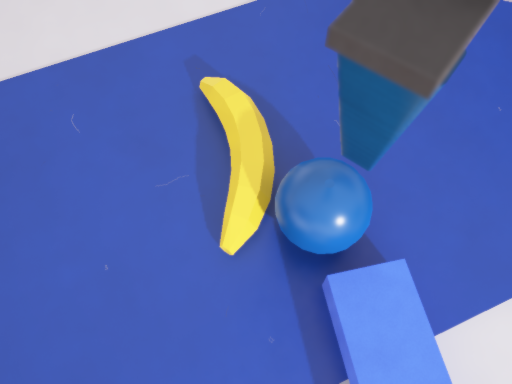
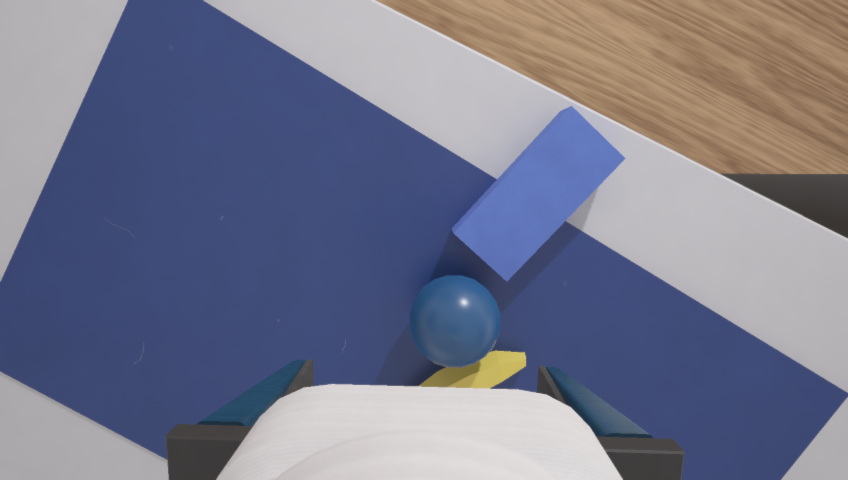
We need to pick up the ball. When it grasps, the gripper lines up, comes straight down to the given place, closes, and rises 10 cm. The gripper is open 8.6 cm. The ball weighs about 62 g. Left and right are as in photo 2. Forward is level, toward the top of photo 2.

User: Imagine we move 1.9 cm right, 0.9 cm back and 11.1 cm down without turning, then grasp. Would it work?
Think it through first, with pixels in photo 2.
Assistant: Open fingertips: (388, 308) and (523, 311)
Their height above the table: 3.1 cm
Way in: clear.
The fingers overlap it by 2.8 cm from their tips.
Width at the pads: 5.7 cm
Once gripped, the pads press on it about 10° from head-on.
Weight: about 62 g
Center of mass: (454, 320), 0.8 cm horizontally from the middle of where it's gripped
The pads can hold that.
Answer: Yes.

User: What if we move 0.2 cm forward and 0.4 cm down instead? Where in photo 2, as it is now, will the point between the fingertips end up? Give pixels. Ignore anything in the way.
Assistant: (425, 367)

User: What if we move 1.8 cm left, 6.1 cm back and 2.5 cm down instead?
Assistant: (387, 475)
